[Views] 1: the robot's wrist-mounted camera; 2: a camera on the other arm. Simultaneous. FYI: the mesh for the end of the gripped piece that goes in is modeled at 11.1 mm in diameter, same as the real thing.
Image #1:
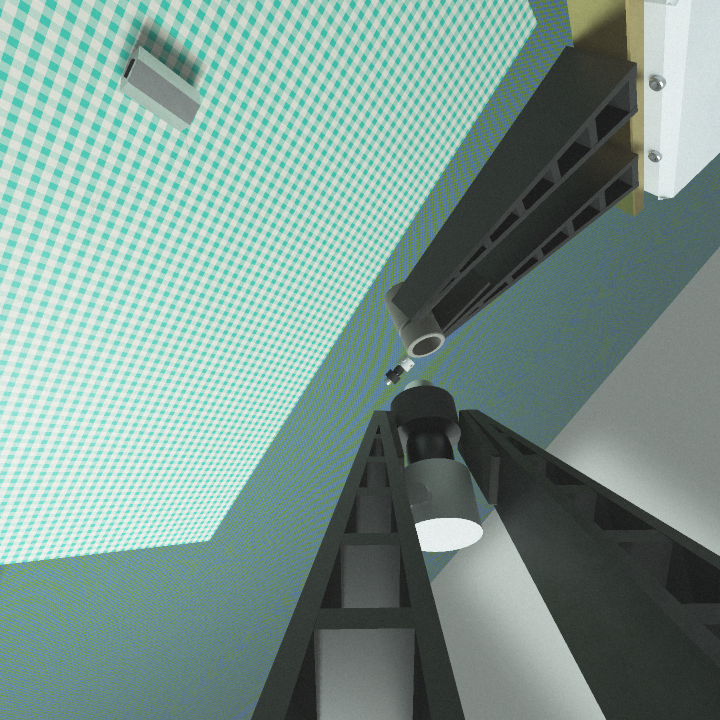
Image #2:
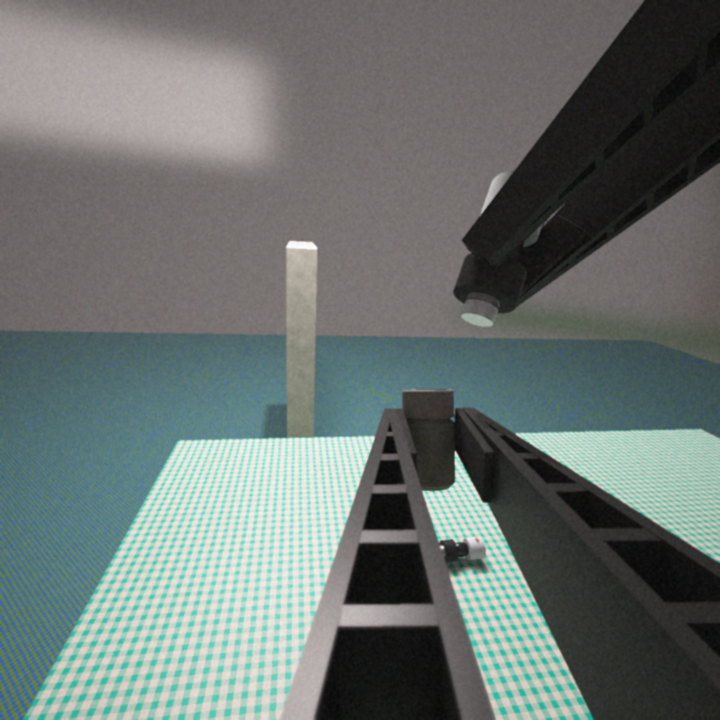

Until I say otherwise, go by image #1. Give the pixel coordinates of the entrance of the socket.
x=426, y=346
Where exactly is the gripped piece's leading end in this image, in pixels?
x=419, y=390
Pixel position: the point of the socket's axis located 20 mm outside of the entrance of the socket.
x=446, y=387
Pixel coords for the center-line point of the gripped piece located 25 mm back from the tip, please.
x=428, y=451
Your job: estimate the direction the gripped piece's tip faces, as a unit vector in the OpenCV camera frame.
[-0.01, -0.70, 0.72]
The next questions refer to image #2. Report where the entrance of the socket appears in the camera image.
x=427, y=389
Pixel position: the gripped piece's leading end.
x=476, y=320
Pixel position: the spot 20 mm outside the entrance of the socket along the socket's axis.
x=426, y=328
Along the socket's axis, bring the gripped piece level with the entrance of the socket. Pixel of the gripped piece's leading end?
x=478, y=389
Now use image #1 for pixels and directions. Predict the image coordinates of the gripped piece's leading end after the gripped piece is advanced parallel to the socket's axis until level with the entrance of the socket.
x=396, y=337
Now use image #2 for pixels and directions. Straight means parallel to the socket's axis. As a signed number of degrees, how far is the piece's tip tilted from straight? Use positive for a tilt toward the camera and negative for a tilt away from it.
+11°
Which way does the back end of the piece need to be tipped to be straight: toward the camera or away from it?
The back end needs to be tipped toward the camera.
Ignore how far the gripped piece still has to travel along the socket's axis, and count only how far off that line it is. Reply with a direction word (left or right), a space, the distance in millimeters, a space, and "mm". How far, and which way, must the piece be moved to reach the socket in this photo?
left 16.3 mm
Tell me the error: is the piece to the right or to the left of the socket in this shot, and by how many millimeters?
To the right, 16.3 millimeters
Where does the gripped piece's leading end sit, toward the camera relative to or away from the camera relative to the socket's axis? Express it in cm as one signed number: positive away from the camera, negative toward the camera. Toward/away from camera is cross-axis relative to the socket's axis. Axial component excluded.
0.85
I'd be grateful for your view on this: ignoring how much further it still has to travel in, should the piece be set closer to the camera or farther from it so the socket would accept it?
closer
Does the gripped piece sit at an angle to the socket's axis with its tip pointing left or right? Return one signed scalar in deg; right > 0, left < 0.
-19
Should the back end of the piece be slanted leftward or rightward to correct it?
It should be slanted leftward.
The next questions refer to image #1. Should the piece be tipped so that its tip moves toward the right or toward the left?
Its tip should move toward the left.
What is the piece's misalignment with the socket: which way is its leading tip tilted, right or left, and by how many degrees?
Right, 11 degrees
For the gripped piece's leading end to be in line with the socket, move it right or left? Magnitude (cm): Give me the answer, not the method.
0.93 cm right
